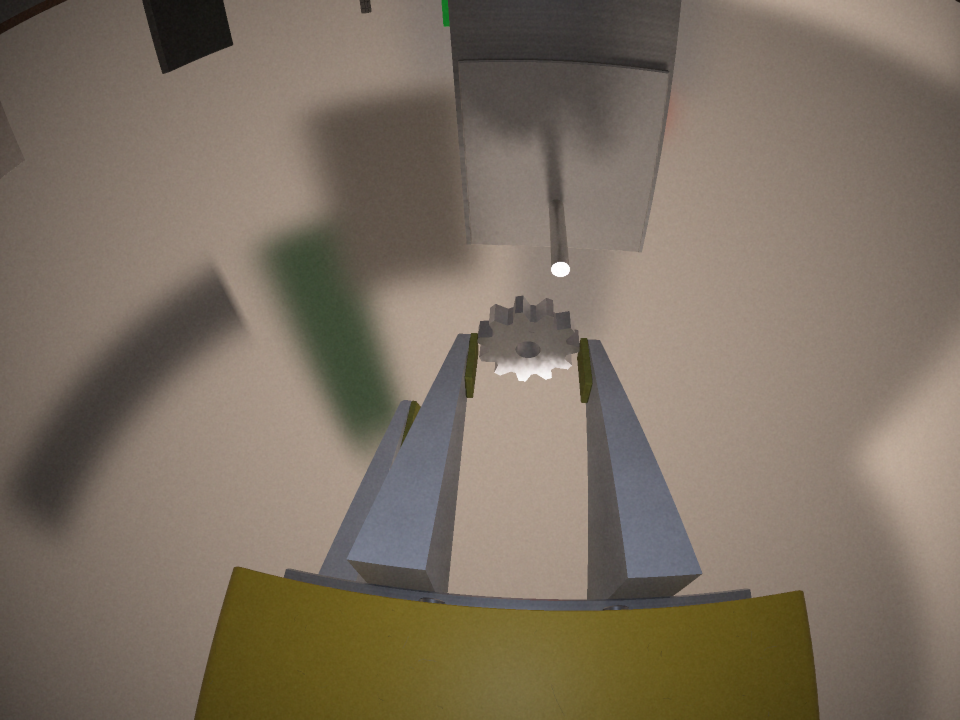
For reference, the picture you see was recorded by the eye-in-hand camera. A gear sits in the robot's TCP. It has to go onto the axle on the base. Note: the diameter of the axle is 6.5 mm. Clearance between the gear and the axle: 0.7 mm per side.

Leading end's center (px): [528, 332]
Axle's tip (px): [560, 269]
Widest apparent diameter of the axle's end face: 18 px
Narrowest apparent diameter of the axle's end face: 14 px
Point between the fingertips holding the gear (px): [528, 345]
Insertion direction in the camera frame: [0.10, -0.75, 0.65]
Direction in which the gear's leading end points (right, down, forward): [0.08, -0.76, 0.64]
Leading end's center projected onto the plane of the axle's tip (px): [529, 284]
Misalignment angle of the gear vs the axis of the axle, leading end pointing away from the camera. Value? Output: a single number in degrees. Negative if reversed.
-1
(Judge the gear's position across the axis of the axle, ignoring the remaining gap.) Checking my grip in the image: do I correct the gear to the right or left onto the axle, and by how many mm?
Right, 11.1 mm
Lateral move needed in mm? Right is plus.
11.1 mm
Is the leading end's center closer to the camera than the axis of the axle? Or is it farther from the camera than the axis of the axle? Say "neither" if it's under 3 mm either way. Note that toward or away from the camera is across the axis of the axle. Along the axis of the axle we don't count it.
Farther
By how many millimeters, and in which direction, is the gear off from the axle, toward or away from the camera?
6.8 mm away from the camera
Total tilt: 1 degree
